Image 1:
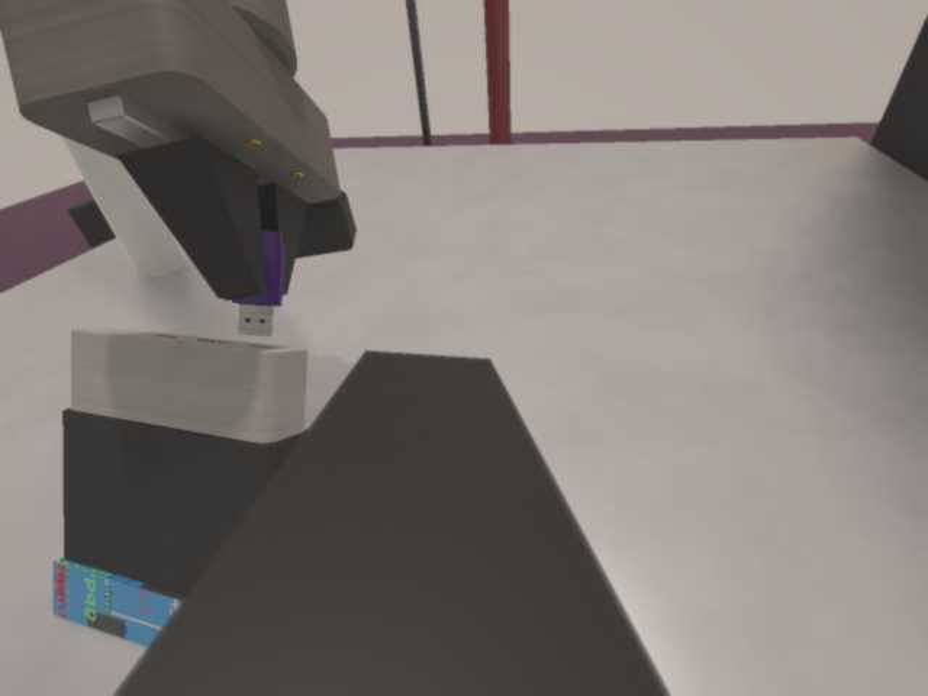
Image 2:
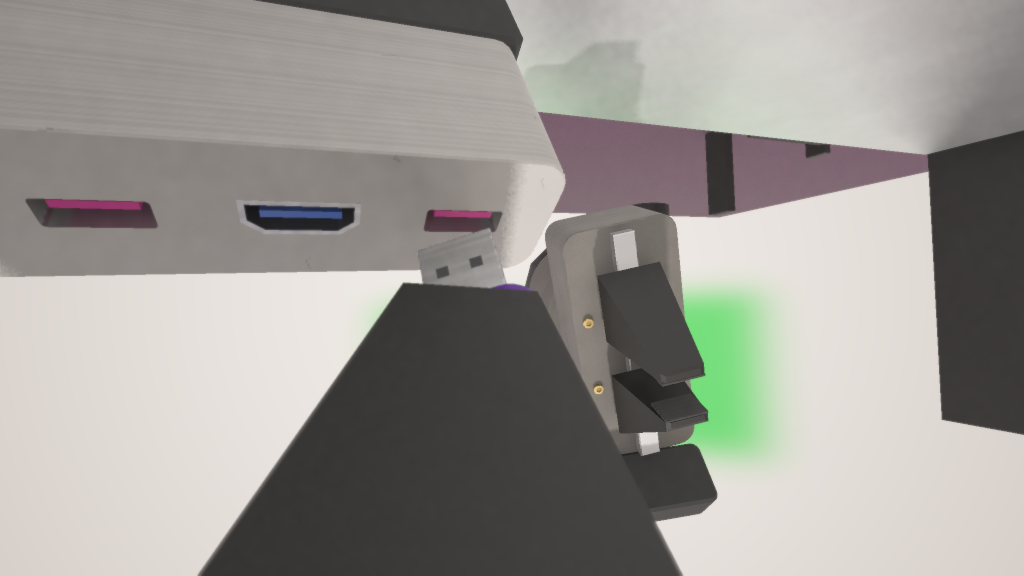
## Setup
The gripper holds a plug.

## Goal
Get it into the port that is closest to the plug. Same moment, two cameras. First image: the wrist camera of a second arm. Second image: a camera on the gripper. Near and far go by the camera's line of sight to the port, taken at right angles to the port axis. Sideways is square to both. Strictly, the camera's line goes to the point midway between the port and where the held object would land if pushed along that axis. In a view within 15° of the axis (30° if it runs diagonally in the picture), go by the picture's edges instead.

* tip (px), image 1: (255, 334)
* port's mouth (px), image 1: (260, 346)
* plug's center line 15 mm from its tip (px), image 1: (257, 297)
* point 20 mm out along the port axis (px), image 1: (262, 296)
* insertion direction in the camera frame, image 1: [-0.08, 0.99, 0.10]
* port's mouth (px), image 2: (463, 221)
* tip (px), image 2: (456, 246)
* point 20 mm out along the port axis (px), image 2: (489, 324)
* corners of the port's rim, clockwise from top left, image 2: (427, 209), (503, 211), (495, 232), (422, 231)
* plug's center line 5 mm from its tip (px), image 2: (462, 271)
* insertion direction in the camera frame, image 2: [-0.23, -0.81, 0.53]
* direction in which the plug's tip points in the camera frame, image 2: [-0.23, -0.81, 0.53]
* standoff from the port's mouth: 4.7 mm
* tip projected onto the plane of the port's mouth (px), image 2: (451, 224)
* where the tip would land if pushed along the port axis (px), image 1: (255, 346)
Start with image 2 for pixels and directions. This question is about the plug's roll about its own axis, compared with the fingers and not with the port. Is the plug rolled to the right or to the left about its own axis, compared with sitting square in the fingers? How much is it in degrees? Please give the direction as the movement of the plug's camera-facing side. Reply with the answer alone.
left, 17 degrees
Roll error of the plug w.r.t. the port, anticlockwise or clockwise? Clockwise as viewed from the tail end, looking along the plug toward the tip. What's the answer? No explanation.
anticlockwise
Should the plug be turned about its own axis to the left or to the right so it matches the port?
right
